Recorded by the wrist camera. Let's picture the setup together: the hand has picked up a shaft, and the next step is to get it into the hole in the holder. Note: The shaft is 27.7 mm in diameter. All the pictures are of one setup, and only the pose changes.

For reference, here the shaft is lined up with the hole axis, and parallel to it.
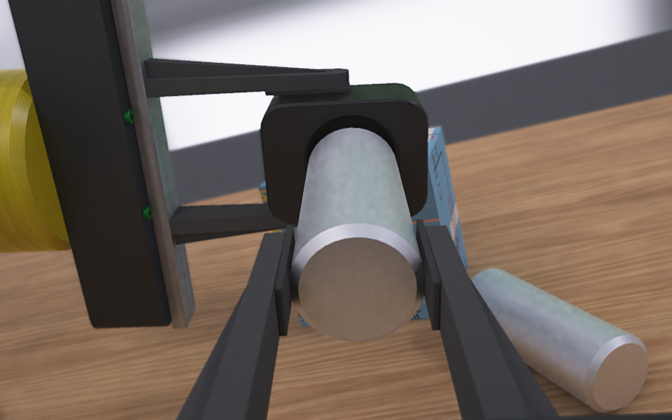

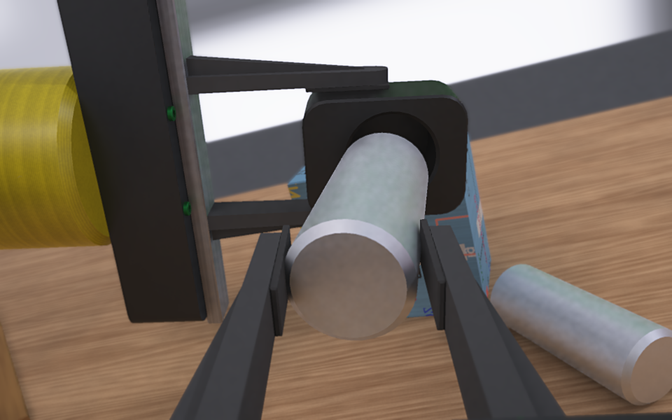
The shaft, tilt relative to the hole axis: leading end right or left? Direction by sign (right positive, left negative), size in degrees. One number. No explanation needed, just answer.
9
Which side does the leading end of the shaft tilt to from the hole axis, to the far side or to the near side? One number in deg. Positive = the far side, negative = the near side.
4
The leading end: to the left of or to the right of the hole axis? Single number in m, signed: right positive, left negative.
-0.0037

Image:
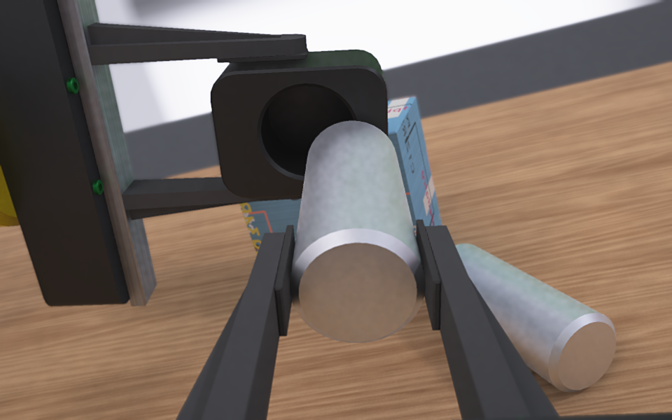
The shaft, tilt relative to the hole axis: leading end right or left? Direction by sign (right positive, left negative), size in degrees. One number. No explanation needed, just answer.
0
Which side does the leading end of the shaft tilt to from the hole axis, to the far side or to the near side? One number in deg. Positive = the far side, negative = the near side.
0
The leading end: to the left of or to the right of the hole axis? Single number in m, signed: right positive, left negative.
0.0139

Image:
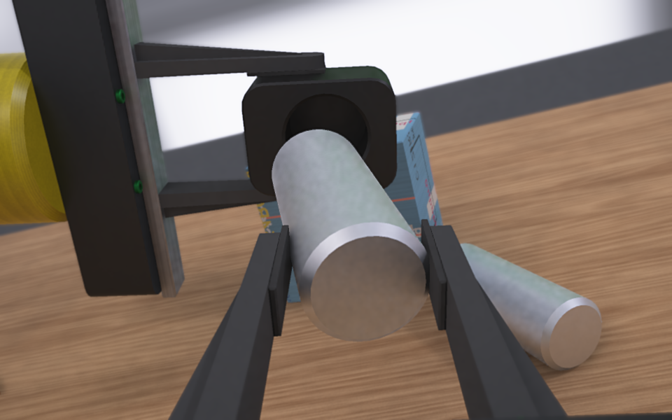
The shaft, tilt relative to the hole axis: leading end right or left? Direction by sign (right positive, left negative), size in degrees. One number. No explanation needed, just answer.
-11
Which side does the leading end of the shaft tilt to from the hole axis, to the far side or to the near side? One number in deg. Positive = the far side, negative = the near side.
2
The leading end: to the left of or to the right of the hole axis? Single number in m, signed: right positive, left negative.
-0.0022

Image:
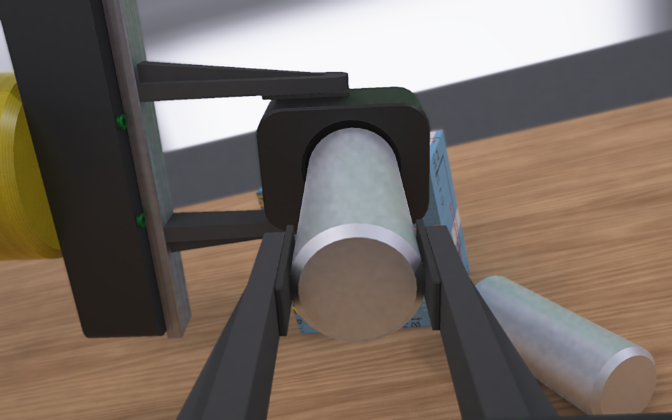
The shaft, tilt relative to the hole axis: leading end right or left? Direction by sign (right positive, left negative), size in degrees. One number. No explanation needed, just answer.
0
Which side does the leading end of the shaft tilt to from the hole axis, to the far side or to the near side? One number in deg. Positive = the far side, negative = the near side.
0
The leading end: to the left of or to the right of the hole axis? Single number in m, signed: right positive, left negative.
0.0004

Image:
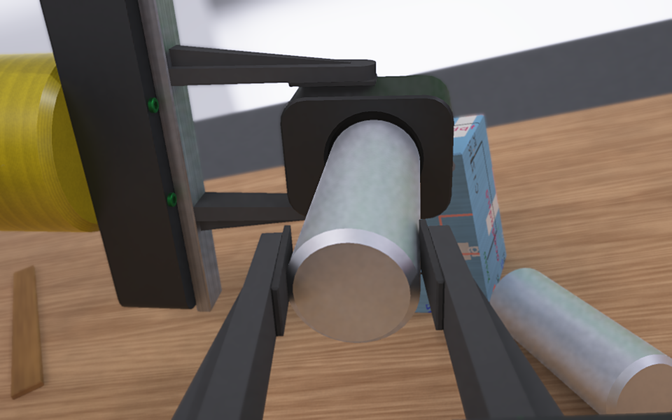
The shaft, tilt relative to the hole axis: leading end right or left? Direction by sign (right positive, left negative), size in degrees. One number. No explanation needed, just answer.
0
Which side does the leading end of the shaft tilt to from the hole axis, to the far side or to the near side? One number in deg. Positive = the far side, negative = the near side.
0
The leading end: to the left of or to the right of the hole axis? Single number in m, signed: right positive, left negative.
0.0005

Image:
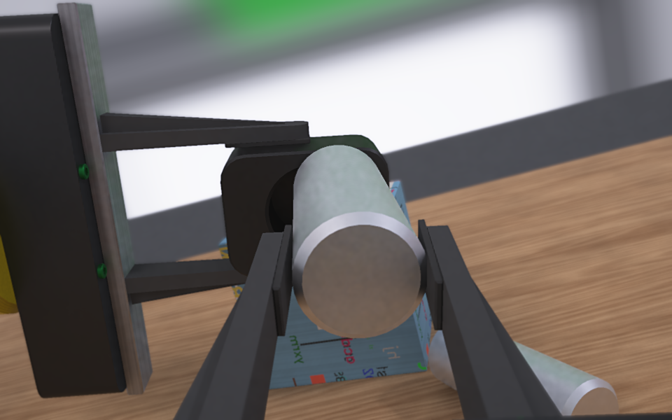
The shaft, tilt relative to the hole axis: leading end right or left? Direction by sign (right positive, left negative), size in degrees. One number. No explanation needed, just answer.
0
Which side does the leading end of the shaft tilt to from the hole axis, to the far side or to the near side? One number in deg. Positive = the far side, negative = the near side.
0
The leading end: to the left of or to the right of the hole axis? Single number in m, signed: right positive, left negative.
0.0087
